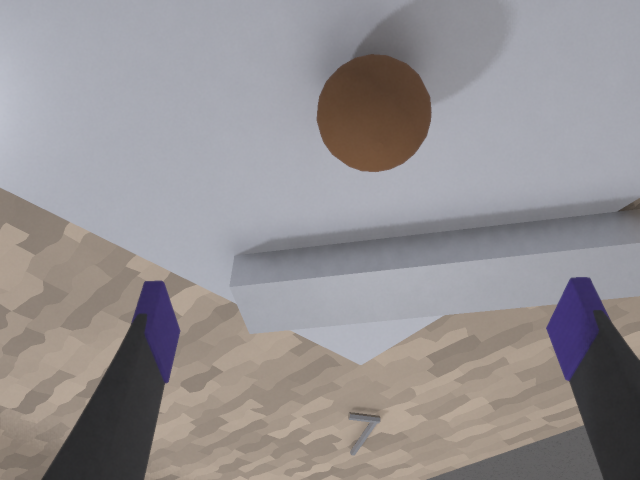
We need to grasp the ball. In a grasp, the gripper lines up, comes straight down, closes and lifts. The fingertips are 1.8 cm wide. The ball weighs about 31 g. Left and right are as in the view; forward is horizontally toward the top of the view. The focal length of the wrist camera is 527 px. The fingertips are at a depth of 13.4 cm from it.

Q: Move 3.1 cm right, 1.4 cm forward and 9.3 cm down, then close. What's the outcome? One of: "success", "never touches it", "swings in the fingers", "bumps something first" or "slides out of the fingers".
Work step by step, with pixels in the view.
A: Open fingertips: [302, 79] and [570, 76]
Their height above the table: 3.5 cm
Way in: clear.
The fingers overlap it by 0.7 cm from their tips.
They meet a corner or a slope.
That's too steep for friction to hold.
Answer: slides out of the fingers
